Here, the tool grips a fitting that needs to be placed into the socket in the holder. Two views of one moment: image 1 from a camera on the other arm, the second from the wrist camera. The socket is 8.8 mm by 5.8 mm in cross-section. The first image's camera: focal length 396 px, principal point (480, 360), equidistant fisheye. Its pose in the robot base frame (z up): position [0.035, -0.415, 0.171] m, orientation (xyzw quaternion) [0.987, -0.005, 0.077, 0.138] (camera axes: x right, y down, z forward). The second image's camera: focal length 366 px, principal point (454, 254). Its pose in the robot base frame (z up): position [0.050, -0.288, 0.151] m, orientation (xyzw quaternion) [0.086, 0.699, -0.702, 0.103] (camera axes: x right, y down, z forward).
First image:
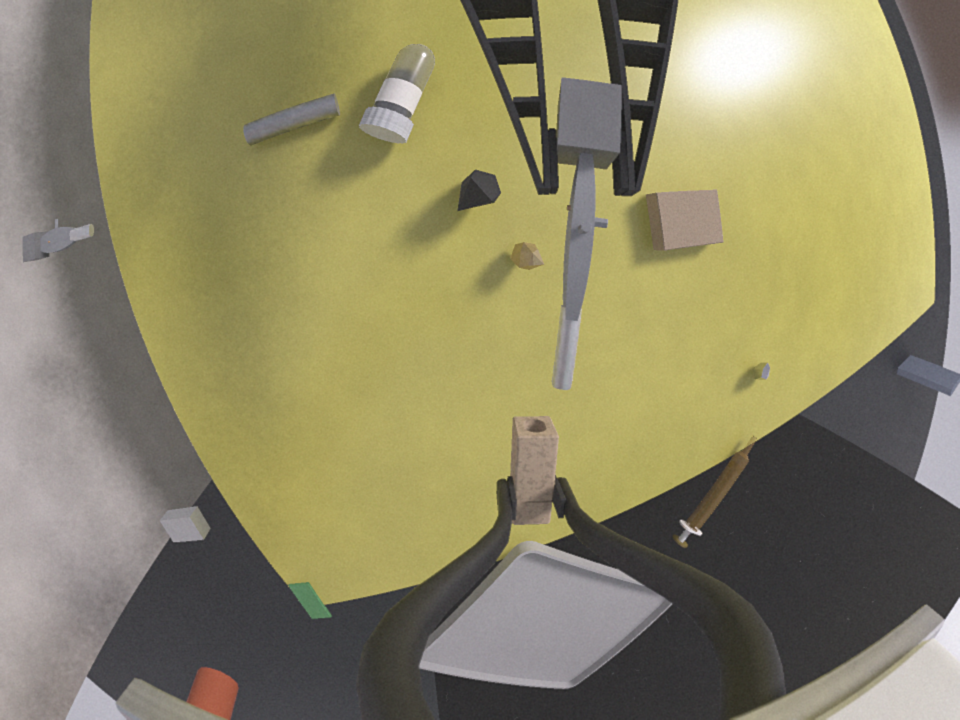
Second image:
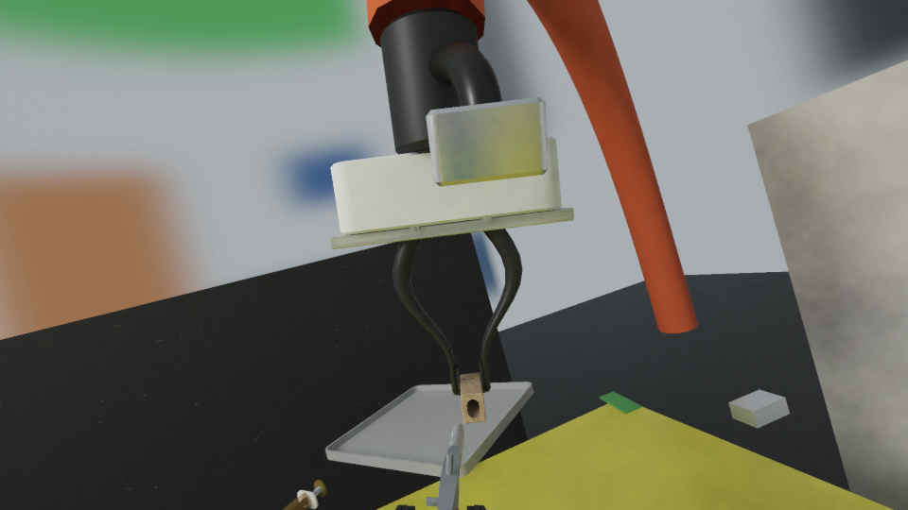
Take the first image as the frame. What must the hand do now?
Swing the fitting's back end 4° left, pivoting on its tip. Twist it 8° counterclockwise, as seen from its back end. Move the fitting 6.4 mm left and 6.8 mm towards the camera. Then guide it straight in.
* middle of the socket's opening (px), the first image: (534, 425)
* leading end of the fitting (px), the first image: (561, 385)
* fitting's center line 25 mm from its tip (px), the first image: (572, 293)
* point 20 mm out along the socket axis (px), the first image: (538, 351)
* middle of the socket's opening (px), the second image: (473, 408)
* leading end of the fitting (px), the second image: (458, 432)
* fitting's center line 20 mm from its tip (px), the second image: (454, 458)
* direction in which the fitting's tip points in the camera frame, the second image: [0.09, -0.03, 1.00]
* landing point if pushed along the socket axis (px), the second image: (458, 421)
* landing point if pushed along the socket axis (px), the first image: (558, 417)
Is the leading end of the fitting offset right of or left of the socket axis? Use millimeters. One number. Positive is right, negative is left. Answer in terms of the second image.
-7.1
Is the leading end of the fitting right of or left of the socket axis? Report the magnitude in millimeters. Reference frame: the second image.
7.1 mm left
